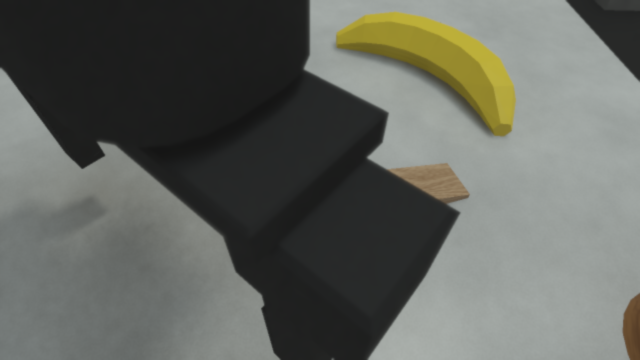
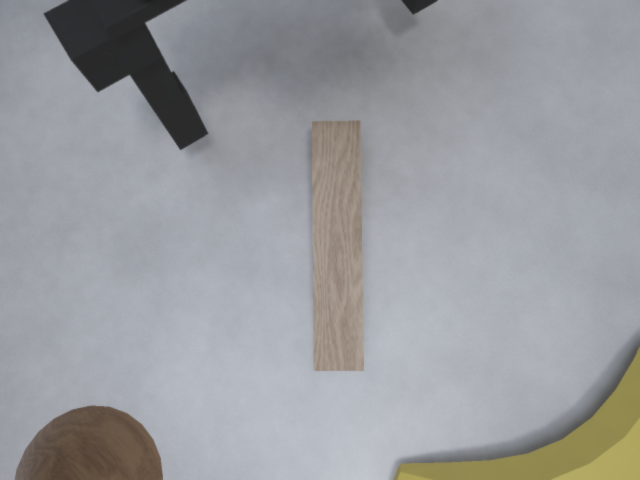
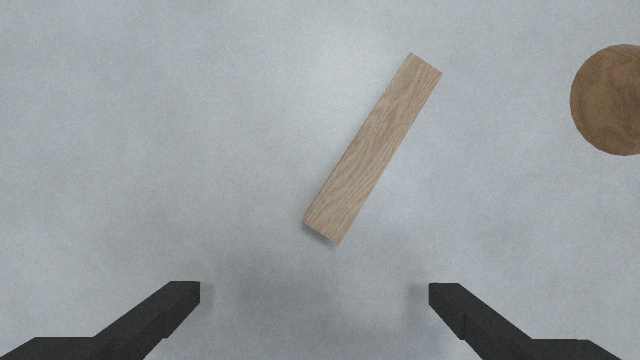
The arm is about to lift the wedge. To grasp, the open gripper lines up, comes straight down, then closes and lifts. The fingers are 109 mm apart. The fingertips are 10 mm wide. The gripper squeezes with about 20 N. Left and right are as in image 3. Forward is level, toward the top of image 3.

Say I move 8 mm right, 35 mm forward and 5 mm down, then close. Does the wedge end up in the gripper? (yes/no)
no

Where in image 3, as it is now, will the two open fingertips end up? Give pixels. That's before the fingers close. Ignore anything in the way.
(219, 217) and (441, 219)

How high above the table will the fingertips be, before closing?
27 mm
